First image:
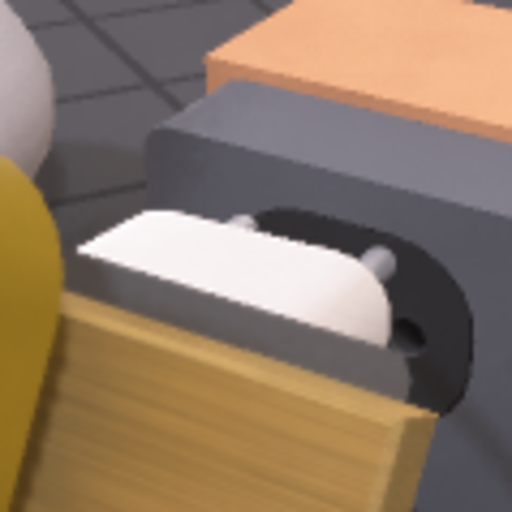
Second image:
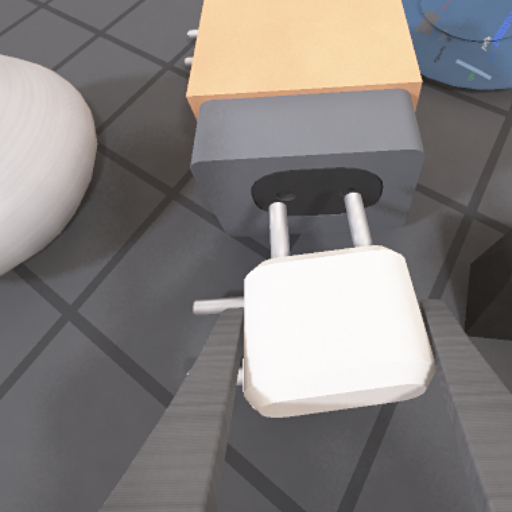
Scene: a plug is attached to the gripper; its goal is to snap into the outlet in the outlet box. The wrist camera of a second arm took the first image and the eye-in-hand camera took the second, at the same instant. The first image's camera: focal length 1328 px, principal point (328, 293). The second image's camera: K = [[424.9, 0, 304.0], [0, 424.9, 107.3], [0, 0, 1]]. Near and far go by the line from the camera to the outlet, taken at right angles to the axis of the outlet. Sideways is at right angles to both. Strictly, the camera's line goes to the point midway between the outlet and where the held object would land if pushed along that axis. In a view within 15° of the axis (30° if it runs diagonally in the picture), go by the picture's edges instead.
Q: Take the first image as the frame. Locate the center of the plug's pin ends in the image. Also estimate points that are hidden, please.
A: (312, 245)
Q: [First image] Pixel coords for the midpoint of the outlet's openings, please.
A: (345, 319)
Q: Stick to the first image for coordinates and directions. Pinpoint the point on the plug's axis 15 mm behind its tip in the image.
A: (263, 282)
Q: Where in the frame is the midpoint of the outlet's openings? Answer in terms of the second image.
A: (317, 194)
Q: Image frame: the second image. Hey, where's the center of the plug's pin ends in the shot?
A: (315, 201)
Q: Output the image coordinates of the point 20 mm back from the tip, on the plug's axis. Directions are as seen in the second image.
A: (325, 277)
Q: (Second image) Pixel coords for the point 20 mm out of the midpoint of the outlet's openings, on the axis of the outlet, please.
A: (320, 262)
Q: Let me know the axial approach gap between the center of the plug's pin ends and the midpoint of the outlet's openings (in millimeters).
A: 10.1 mm
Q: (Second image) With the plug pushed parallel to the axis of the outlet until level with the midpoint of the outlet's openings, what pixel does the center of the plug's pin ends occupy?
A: (313, 166)
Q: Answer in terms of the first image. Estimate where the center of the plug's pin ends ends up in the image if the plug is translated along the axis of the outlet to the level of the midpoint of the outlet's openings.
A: (347, 213)
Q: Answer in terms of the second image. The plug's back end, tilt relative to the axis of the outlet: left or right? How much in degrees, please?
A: Right, 5°
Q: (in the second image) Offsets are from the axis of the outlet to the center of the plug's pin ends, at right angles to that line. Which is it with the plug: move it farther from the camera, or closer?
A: Move it farther from the camera, 16.9 mm.
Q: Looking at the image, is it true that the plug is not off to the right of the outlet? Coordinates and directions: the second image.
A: Yes
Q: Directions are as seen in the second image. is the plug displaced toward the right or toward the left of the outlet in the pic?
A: toward the left
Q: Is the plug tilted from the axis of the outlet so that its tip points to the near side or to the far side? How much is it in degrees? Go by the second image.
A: Far side, 10°
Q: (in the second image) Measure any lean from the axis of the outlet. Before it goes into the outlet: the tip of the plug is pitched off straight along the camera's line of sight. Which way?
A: Away from the lens
